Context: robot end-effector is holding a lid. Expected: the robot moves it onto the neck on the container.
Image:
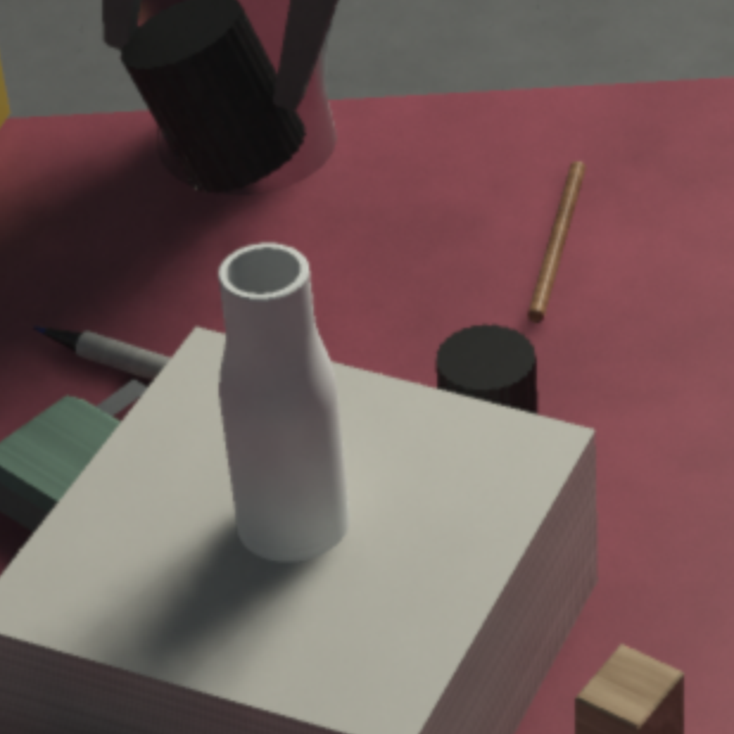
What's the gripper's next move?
Swing the lid's top 19° right and 8° closer to the camera, pivoting on its leading end. Then guide it straight on.
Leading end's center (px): (247, 154)
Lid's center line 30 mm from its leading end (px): (184, 37)
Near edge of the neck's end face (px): (267, 298)
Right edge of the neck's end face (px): (308, 265)
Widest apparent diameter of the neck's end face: 91 px
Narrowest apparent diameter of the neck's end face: 56 px
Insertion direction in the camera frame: [-0.05, 0.76, 0.65]
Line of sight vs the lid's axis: 63°
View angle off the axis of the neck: 51°
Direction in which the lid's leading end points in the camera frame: [0.30, 0.76, 0.57]

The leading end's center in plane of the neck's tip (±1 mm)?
No
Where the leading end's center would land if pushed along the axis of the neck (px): (261, 271)
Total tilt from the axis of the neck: 21°
